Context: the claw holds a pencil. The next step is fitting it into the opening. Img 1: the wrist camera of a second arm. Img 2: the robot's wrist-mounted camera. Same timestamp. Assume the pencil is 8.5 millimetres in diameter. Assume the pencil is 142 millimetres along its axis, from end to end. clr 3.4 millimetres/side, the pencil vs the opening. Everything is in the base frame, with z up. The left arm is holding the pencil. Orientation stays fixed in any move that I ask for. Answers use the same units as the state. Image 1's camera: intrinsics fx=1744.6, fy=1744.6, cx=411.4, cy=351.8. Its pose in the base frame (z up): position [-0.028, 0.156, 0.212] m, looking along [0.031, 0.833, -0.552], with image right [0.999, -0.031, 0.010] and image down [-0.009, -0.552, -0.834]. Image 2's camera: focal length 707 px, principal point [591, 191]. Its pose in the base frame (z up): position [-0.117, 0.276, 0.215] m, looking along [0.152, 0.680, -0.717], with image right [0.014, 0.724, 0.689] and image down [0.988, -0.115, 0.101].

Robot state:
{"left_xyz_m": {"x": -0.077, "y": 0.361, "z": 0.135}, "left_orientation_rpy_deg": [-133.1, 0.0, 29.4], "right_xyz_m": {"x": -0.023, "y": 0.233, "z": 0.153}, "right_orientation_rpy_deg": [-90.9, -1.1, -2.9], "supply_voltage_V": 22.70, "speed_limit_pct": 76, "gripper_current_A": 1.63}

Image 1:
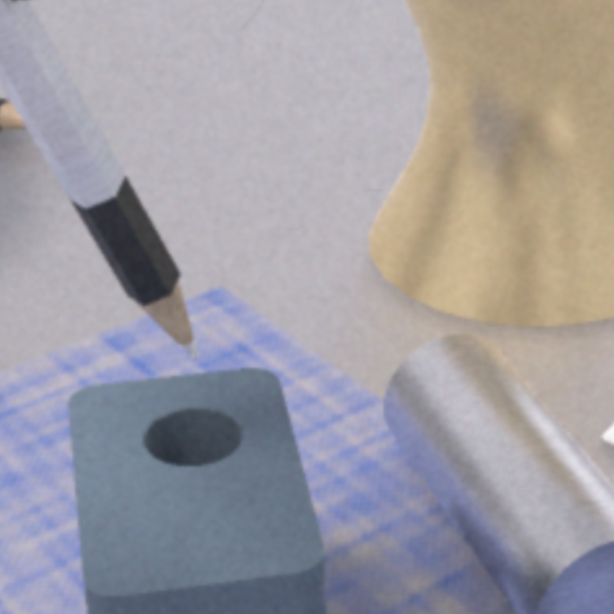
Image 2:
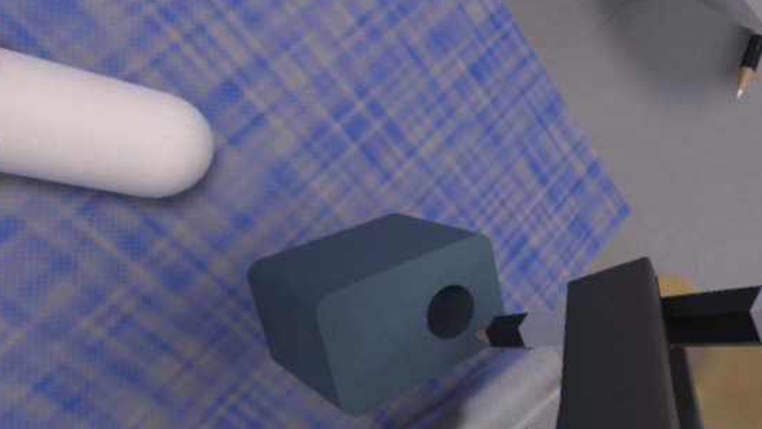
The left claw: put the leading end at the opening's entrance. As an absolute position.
{"x": -0.079, "y": 0.363, "z": 0.119}
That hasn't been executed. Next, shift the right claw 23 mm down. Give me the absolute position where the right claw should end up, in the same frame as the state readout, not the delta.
{"x": -0.023, "y": 0.233, "z": 0.130}
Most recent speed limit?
76%
